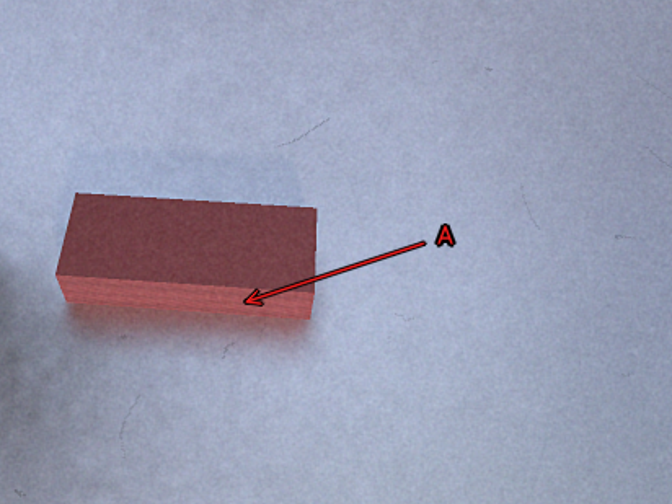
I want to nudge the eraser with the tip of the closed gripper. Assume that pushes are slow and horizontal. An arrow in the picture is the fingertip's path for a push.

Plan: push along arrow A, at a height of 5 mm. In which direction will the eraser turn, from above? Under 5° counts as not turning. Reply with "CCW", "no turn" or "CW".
CW
